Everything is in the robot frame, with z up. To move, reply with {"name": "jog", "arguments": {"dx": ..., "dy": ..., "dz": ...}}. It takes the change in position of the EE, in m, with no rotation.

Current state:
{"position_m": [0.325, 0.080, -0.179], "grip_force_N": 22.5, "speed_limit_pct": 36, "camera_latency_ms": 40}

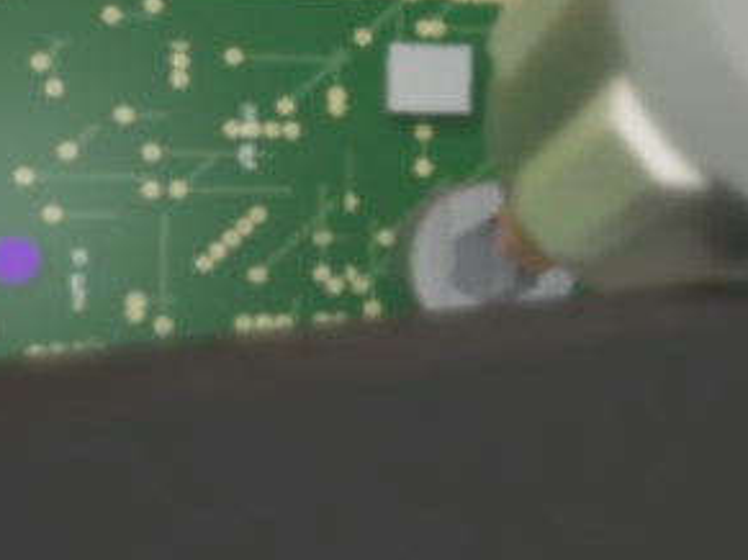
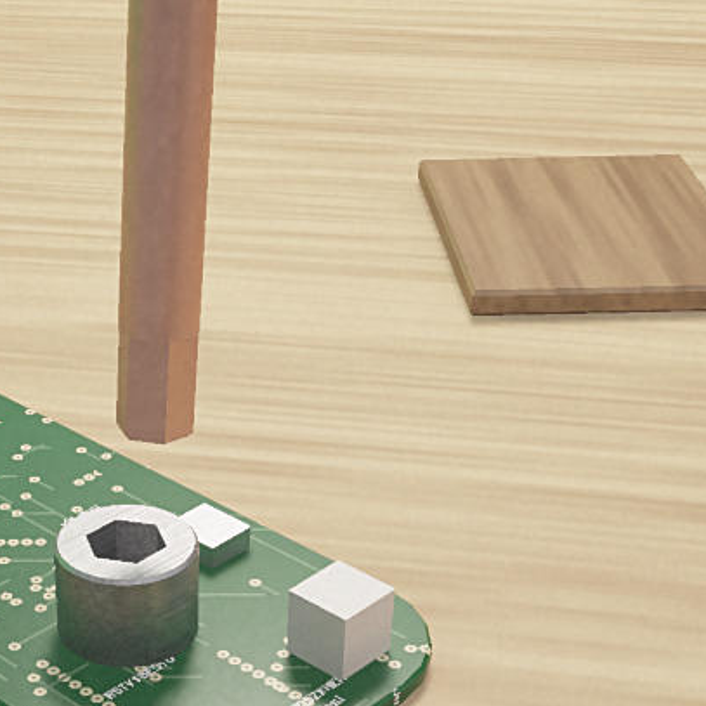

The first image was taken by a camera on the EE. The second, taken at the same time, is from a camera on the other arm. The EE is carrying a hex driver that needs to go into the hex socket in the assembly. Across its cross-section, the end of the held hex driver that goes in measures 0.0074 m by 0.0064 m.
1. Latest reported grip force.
22.5 N
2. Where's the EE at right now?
[0.325, 0.080, -0.179]
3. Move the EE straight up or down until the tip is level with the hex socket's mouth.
{"name": "jog", "arguments": {"dx": 0.000, "dy": 0.000, "dz": -0.011}}
